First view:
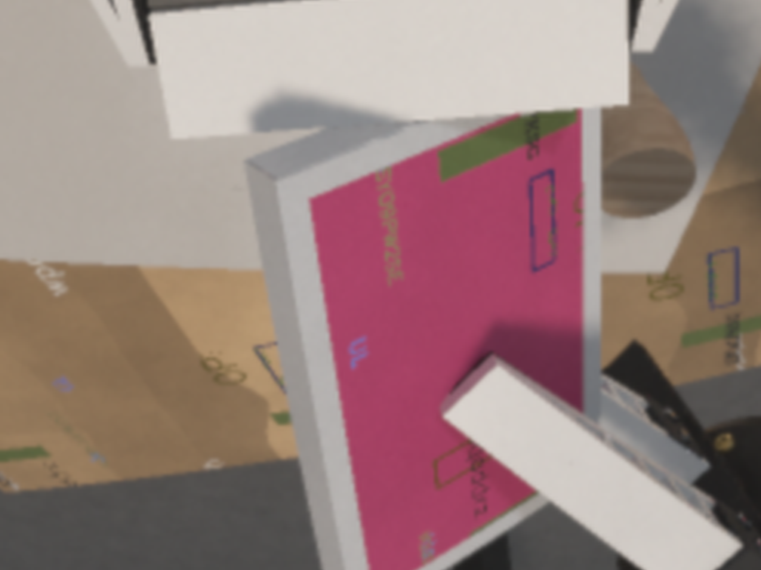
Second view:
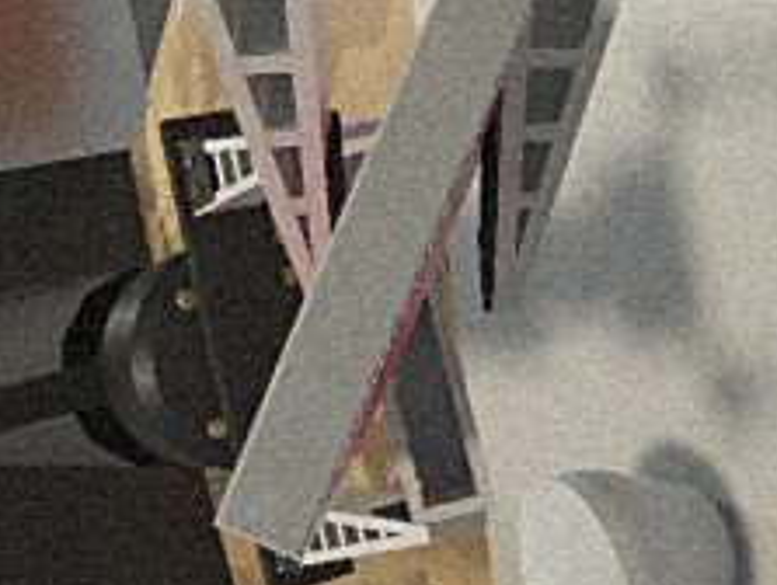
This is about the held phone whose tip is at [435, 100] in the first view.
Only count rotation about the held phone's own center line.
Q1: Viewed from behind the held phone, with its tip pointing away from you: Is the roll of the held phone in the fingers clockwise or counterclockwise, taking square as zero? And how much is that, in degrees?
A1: 24 degrees clockwise
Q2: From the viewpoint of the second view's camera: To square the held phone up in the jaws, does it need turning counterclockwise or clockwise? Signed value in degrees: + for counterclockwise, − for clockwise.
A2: 24
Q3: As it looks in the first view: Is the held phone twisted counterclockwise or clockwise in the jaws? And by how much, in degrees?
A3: 24 degrees counterclockwise
